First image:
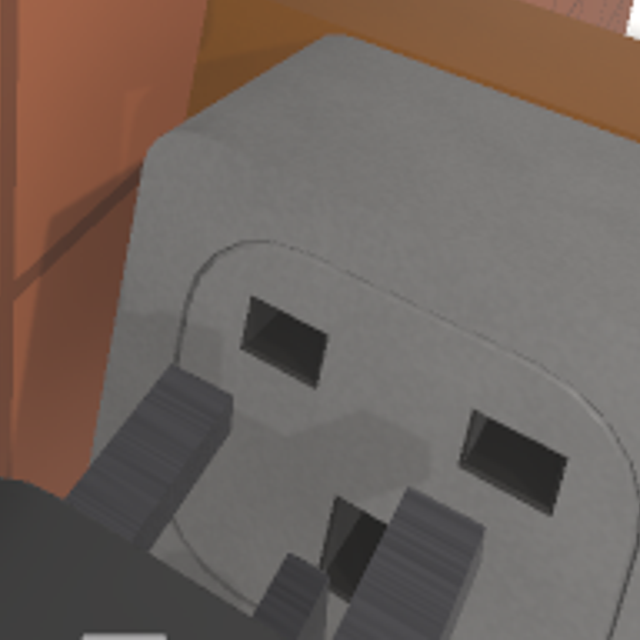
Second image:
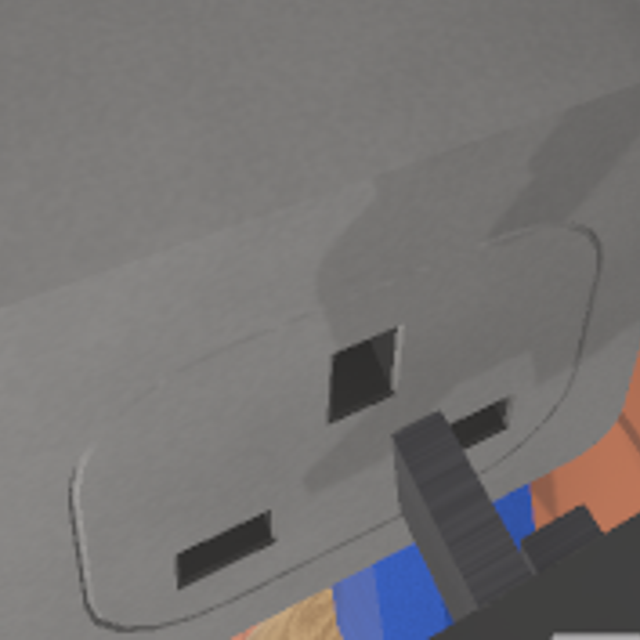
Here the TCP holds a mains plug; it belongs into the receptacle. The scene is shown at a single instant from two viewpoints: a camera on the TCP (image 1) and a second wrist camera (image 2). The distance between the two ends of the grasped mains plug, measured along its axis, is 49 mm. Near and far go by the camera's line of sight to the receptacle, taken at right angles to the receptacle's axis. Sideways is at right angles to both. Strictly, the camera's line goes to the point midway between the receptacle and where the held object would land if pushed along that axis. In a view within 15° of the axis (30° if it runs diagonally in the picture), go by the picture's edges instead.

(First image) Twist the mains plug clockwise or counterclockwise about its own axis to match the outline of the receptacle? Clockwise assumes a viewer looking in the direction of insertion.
clockwise
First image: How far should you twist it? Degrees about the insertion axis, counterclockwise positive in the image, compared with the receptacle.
-3
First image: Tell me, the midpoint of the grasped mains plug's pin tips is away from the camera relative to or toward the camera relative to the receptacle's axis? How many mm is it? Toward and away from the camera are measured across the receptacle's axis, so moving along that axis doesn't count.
0 mm
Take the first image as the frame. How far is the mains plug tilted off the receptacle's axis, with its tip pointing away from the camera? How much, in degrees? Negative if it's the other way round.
-13
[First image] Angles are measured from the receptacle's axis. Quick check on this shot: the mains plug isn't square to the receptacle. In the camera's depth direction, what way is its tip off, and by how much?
Toward the camera, 13°
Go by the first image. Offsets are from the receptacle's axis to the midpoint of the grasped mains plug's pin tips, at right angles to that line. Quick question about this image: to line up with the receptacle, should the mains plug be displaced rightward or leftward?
It should be displaced rightward.
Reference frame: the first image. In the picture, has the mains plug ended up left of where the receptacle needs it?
Yes
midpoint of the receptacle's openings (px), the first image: (370, 488)
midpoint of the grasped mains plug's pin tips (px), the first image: (312, 531)
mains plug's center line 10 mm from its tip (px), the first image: (256, 633)
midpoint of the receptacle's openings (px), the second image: (361, 426)
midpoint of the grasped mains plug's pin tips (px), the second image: (424, 522)
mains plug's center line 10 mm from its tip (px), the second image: (478, 632)
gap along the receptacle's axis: 9 mm
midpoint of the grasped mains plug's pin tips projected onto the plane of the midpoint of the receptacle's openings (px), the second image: (381, 421)
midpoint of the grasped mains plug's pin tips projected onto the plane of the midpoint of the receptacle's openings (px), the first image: (353, 471)
